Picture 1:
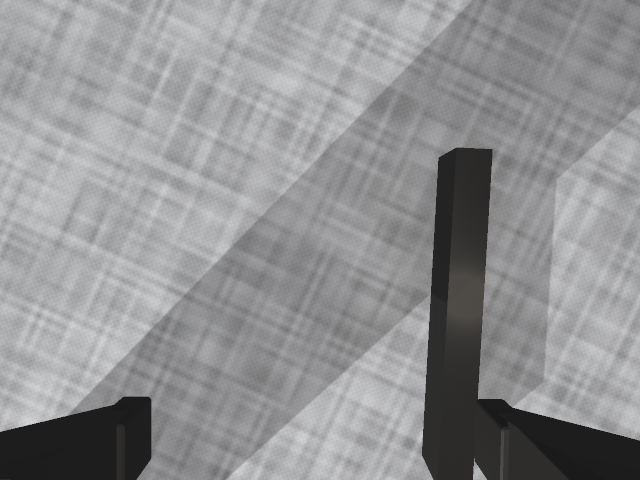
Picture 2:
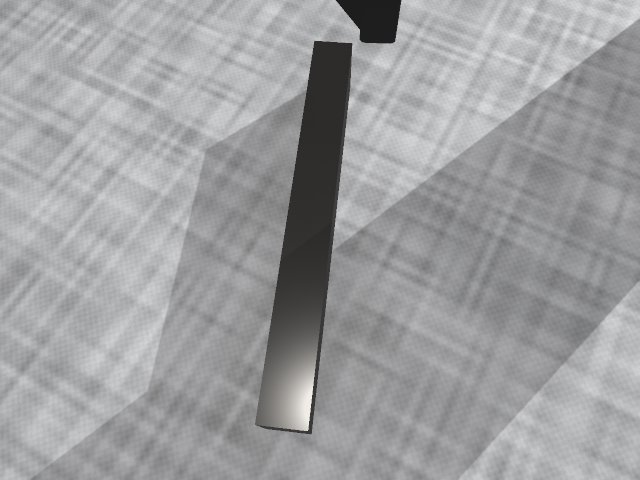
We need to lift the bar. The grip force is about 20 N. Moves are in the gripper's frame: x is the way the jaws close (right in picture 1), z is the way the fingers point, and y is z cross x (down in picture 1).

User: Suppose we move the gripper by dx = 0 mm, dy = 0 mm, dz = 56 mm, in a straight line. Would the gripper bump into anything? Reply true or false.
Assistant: false

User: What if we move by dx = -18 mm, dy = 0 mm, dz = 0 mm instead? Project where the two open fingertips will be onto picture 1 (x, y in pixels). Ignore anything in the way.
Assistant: (85, 427) and (408, 430)

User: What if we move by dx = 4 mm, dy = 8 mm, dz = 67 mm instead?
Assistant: (222, 371) and (425, 372)

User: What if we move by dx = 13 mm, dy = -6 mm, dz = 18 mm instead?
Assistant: (214, 381) and (492, 383)
